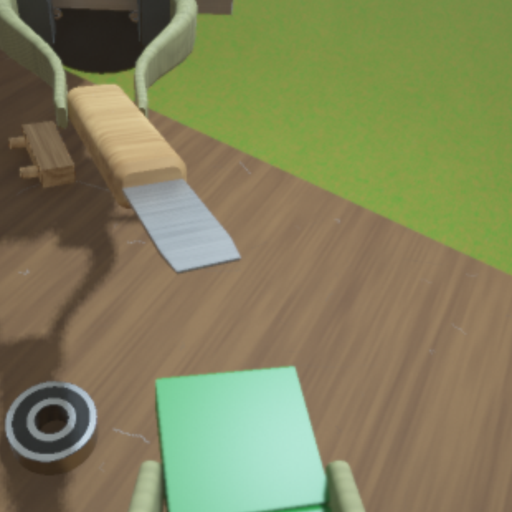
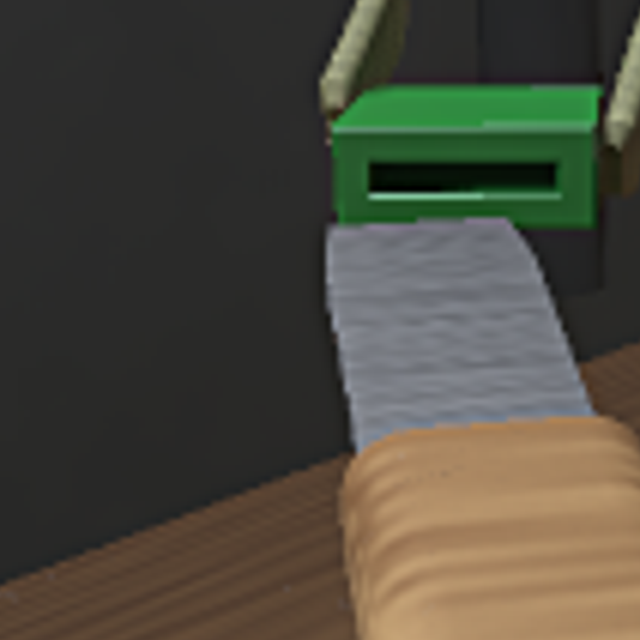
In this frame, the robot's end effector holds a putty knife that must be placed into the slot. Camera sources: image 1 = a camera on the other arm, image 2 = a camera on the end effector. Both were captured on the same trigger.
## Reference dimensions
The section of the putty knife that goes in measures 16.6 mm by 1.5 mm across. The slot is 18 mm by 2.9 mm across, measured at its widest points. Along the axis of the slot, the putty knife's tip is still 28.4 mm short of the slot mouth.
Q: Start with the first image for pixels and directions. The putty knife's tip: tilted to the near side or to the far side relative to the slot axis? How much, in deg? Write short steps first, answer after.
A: Tip at (209, 265)
50 mm back along its center line: (142, 170)
If it were straight, that would be at (181, 123)
The difference has a component of 32.6 px to the far side
At about 3.09 px/mm, that's 32.6 / 3.09 = 10.6 mm
Its rear end leans asin(10.6 / 50) = 12° that way, so its tip points to the near side
Final answer: 12° to the near side

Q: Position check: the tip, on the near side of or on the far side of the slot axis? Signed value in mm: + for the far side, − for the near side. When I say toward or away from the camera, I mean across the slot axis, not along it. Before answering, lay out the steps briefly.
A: Tip at (209, 265), slot at (223, 385)
Gap along the axis ≈ 28.4 mm
Pushed straight in, it lands at (232, 381)
Its miss has a component of 2.0 px to the near side
Scale that way ≈ 2.55 px/mm
Offset = 2.0 / 2.55 = 0.8 mm
Final answer: -0.8

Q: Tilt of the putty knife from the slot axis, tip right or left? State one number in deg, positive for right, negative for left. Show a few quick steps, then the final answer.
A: Tip at (209, 265)
50 mm back along its center line: (142, 170)
If it were straight, that would be at (181, 123)
The difference has a component of 48.1 px left
At about 3.69 px/mm, that's 48.1 / 3.69 = 13.0 mm
Its rear end leans asin(13.0 / 50) = 15° that way, so its tip points right
Final answer: 15
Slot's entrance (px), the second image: (465, 178)
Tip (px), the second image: (418, 225)
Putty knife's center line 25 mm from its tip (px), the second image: (461, 378)
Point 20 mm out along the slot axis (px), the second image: (446, 219)
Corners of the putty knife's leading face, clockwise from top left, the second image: (328, 227), (506, 216), (506, 224), (328, 235)
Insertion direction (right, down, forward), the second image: [-0.01, -0.30, 0.95]
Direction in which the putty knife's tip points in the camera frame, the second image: [-0.22, -0.53, 0.82]
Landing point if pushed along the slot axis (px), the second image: (449, 167)

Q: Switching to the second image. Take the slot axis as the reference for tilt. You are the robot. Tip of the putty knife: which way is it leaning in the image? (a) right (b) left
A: b
